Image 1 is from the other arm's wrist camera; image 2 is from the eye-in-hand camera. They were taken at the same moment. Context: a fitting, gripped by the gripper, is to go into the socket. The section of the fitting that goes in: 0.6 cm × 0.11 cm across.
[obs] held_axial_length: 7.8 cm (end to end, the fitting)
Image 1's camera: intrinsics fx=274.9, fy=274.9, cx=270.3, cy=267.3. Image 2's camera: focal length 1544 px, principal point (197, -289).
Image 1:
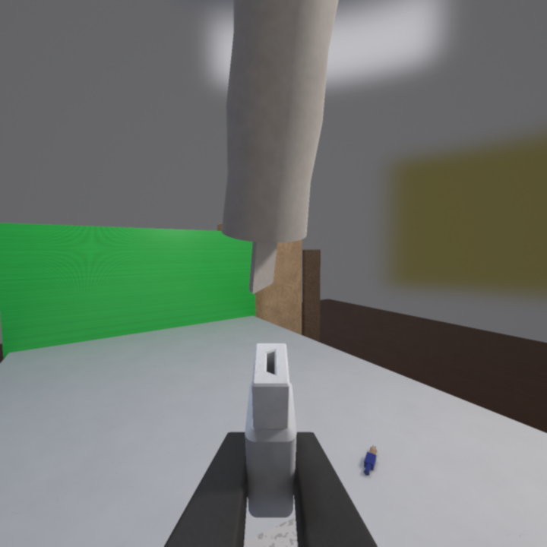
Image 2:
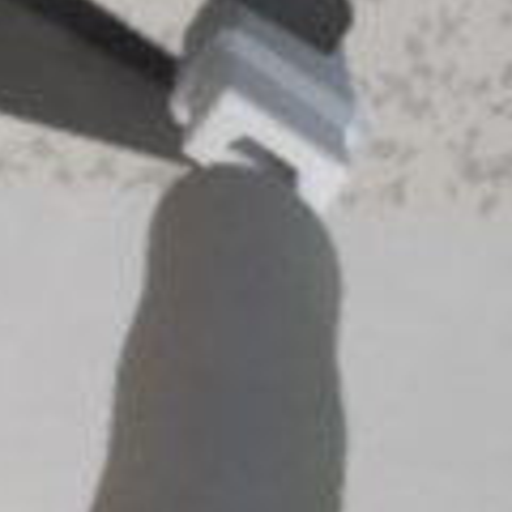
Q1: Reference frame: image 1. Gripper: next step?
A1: Swing the fitting's rear end 5.6° to the left, pivoting on its tip. Twist it 31.4° anticlockwise, as seen from its rear end. Shift the fitting 0.17 cm to the right and 0.26 cm away from the viewer. Then slide it straight in.
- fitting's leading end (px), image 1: (260, 287)
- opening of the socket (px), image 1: (270, 361)
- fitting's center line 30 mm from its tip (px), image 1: (280, 64)
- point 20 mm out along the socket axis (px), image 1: (270, 260)
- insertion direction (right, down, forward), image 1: [0.00, 0.94, 0.34]
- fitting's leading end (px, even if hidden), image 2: (250, 202)
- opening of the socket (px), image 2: (267, 160)
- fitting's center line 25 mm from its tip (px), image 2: (229, 424)
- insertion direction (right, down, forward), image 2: [0.04, -0.06, 1.00]
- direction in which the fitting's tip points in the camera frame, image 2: [0.08, -0.15, 0.99]
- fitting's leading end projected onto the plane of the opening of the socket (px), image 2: (251, 124)
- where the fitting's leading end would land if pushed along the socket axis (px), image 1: (261, 370)
